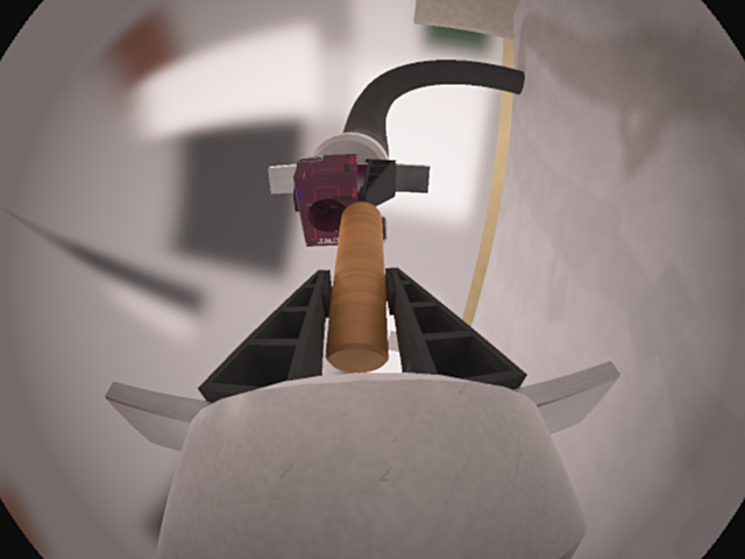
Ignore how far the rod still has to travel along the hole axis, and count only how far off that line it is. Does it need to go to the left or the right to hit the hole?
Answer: left
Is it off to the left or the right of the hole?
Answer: right
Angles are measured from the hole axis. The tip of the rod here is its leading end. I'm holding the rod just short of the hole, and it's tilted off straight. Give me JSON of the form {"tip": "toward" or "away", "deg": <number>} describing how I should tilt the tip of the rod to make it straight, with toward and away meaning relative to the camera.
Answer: {"tip": "toward", "deg": 2}
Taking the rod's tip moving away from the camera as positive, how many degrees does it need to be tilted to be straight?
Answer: -2°
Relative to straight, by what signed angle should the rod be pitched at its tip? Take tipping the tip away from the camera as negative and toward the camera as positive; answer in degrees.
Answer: +2°
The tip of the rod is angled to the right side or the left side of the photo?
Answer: It is angled to the right side.
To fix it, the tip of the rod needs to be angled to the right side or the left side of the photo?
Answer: It needs to be angled to the left side.
